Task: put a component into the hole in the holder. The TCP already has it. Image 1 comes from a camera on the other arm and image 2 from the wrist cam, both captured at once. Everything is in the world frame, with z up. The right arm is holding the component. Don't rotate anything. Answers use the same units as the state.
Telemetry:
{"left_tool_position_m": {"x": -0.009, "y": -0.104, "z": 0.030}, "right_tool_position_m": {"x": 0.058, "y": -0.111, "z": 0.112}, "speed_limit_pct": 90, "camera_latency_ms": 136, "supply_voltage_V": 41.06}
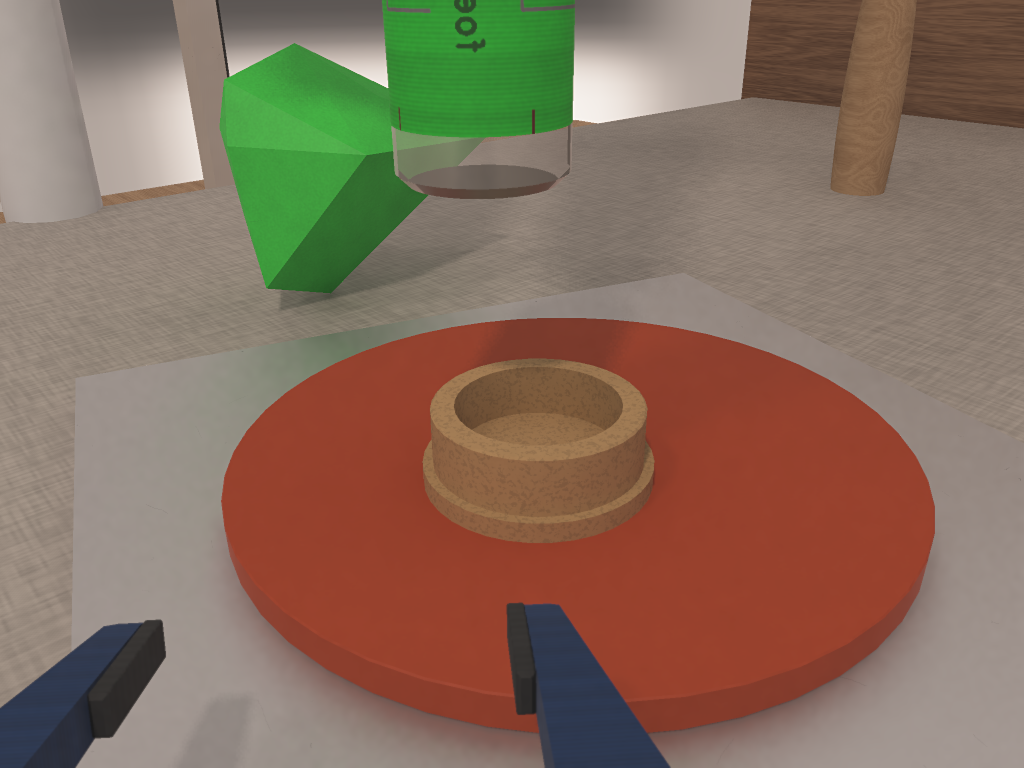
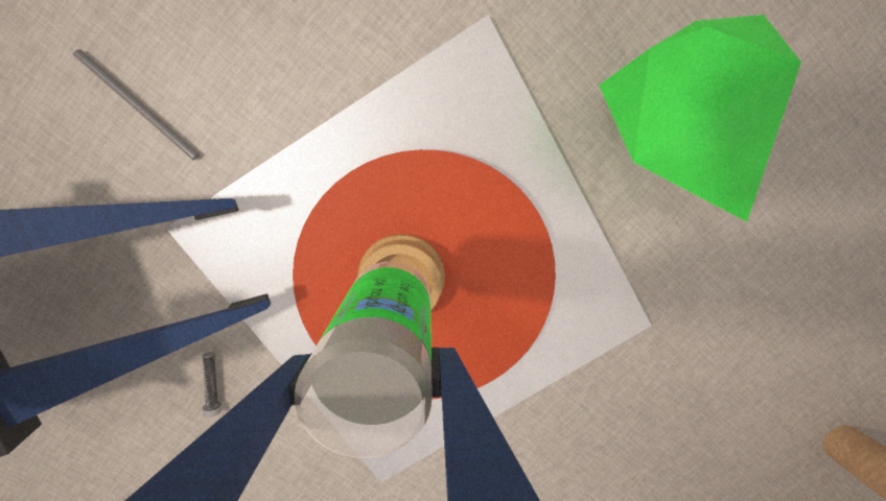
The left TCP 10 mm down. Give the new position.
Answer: {"x": -0.009, "y": -0.104, "z": 0.020}
